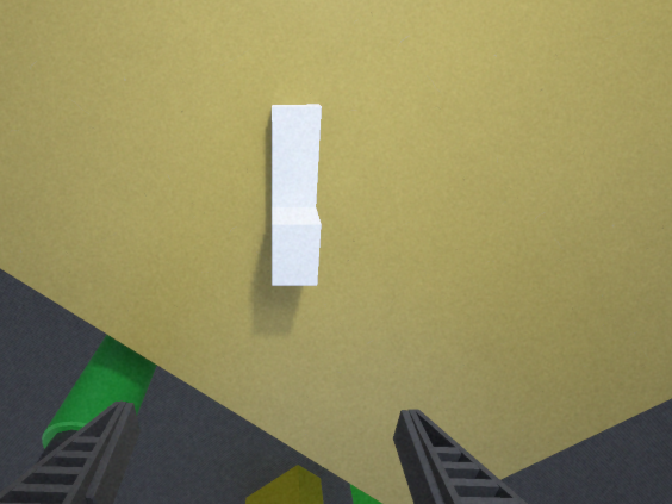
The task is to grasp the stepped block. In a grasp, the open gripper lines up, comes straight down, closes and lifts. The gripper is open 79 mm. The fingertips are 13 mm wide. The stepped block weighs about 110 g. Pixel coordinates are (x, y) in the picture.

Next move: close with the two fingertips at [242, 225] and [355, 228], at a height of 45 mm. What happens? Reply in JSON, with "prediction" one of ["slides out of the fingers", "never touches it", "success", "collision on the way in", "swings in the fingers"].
{"prediction": "success"}
